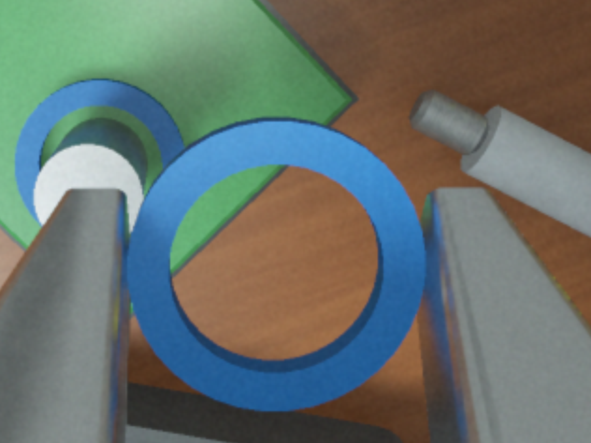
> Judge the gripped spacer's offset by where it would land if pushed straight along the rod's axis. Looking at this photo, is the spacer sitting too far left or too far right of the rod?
It's sitting too far right.
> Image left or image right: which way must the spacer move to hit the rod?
Image left
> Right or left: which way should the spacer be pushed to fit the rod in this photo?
It should be pushed to the left.
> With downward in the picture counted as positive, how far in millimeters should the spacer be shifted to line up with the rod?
+4.0 mm
